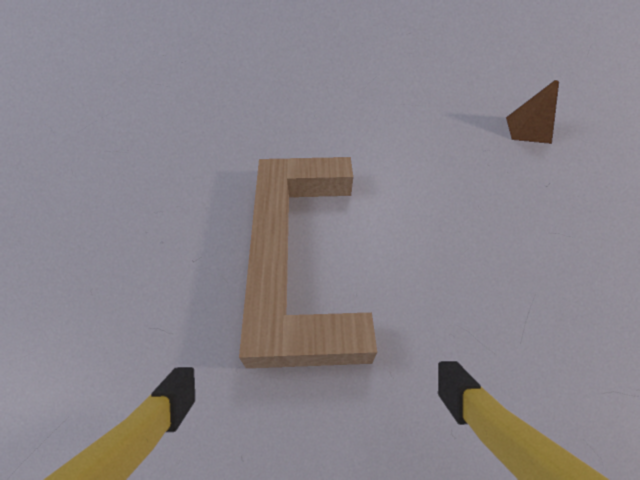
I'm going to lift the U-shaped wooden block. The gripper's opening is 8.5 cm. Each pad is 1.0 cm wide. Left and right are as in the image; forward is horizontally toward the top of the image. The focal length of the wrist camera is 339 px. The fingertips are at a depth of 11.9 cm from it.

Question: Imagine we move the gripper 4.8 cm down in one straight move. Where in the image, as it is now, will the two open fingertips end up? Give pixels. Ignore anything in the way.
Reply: (225, 408) and (408, 404)

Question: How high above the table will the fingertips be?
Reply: 4.1 cm

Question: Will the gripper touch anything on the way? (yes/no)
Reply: no

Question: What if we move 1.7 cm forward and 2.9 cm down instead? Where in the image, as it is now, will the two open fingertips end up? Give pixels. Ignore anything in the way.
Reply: (222, 359) and (411, 354)

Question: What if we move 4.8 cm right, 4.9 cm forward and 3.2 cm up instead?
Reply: (332, 217) and (568, 214)

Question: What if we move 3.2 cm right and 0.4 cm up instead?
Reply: (285, 381) and (533, 375)

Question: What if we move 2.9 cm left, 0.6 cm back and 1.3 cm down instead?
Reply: (124, 410) and (354, 404)
